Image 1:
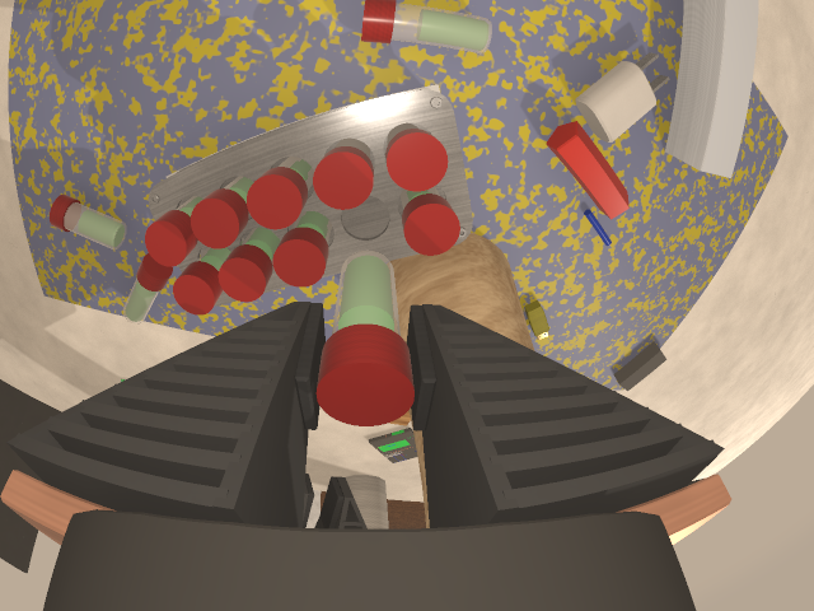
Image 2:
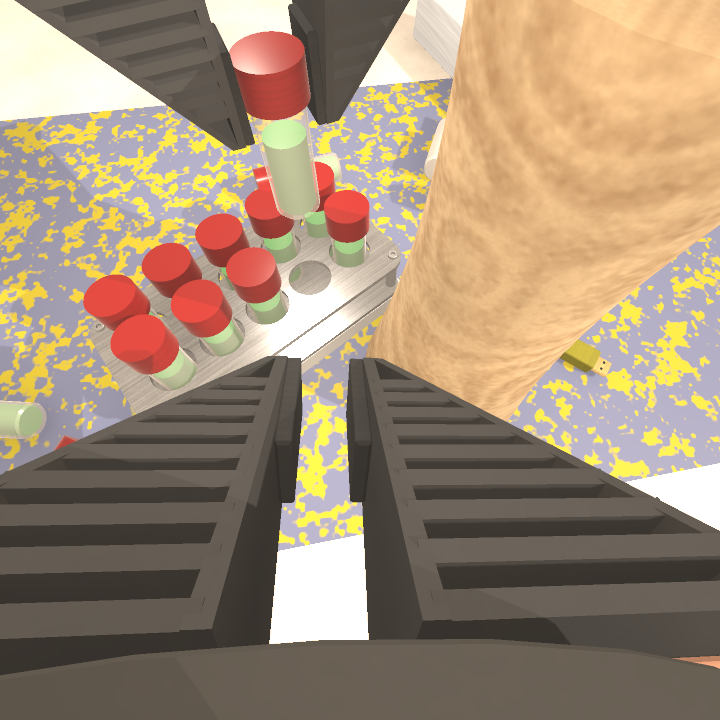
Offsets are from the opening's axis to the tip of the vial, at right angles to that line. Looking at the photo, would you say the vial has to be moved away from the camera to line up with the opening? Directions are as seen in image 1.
No
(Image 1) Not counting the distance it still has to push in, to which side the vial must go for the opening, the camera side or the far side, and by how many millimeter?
To the camera side, 1 mm.
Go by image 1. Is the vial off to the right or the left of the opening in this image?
The right
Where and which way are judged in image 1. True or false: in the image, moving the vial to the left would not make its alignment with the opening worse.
True
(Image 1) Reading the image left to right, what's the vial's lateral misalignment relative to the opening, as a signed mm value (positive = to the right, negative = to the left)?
+1 mm
